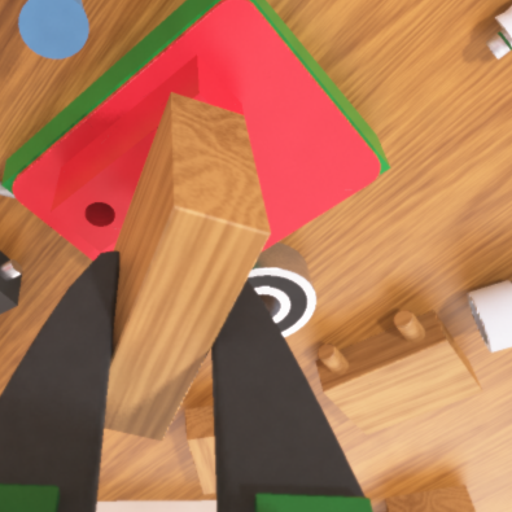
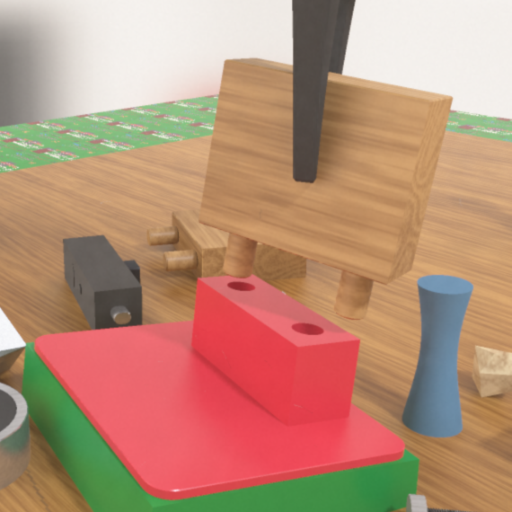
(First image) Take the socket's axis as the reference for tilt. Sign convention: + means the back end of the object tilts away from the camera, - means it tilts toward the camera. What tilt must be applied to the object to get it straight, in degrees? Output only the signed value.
+4
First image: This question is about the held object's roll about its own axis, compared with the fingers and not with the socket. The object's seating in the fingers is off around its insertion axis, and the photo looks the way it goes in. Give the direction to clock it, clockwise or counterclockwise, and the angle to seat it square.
counterclockwise, 17°
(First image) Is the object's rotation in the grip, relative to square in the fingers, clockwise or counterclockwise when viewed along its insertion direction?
Clockwise
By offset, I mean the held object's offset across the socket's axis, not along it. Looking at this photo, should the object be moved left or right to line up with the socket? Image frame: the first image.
It should be moved left.
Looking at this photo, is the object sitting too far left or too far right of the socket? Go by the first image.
It's sitting too far right.
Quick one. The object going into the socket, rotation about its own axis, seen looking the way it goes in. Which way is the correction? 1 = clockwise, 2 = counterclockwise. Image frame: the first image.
1
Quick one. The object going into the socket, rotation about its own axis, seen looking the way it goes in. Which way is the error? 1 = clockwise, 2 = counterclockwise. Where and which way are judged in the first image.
2
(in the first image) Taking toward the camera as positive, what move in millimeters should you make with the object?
-5.7 mm
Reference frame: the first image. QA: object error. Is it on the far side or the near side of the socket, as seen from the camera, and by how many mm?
Near side, 5.7 mm
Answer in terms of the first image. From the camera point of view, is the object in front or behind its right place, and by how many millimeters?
In front, 5.7 mm
